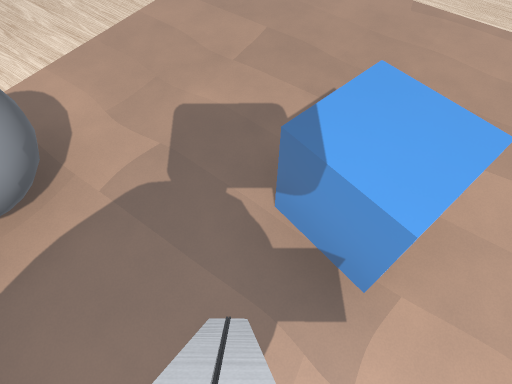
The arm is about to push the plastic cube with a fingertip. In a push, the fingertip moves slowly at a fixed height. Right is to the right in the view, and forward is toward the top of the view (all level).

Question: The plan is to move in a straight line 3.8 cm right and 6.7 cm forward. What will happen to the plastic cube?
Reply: It slides, and turns clockwise by about 20° (seen from above).

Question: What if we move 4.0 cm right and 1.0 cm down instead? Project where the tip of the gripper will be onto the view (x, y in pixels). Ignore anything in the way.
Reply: (344, 331)

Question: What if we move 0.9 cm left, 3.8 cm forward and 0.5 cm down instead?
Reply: (210, 228)

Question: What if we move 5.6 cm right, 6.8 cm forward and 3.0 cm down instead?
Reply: (349, 196)

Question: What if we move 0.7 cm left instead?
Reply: (206, 326)

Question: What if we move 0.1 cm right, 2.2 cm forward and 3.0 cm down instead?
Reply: (238, 286)
